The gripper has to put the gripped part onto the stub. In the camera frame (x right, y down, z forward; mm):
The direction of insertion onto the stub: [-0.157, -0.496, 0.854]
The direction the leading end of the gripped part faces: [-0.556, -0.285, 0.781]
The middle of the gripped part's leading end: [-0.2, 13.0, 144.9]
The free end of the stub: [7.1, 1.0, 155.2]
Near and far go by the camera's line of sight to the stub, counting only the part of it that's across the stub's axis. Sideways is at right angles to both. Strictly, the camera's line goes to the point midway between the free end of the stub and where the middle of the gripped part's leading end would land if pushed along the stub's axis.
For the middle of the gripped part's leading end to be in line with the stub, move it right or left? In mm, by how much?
right, 10.7 mm

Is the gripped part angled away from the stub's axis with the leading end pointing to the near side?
no

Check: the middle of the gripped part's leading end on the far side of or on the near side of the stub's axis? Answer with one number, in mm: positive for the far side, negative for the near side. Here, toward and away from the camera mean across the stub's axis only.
2.4

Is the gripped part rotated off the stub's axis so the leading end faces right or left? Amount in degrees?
left, 26 degrees
